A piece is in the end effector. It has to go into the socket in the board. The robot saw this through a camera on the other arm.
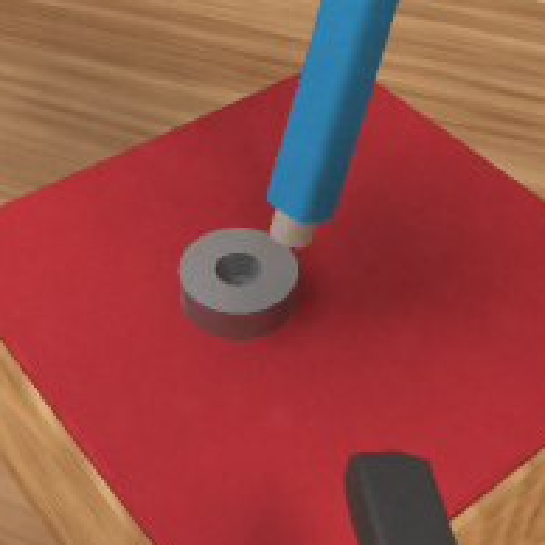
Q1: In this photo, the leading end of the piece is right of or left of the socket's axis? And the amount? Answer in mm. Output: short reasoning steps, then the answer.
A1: Tip at (290, 237), socket at (238, 268)
Gap along the axis ≈ 7.8 mm
Pushed straight in, it lands at (287, 273)
Its miss has a component of 49.7 px right
Scale that way ≈ 6.44 px/mm
Offset = 49.7 / 6.44 = 7.7 mm
Final answer: right, 7.7 mm
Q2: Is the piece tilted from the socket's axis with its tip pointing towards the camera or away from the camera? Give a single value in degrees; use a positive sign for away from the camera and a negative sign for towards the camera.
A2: -17
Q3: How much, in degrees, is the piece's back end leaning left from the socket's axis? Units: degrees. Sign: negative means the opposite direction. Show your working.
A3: Tip at (290, 237)
30 mm back along its center line: (345, 51)
If it were straight, that would be at (298, 75)
The difference has a component of 49.9 px right
At about 7.32 px/mm, that's 49.9 / 7.32 = 6.8 mm
Its back end leans asin(6.8 / 30) = 13° that way, so its tip points left
Final answer: -13
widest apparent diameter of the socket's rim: 47 px
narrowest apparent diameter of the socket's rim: 33 px
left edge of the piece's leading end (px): (269, 232)
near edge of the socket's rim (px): (237, 285)
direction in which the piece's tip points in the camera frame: [-0.21, 0.93, 0.31]
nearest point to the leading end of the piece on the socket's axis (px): (238, 233)
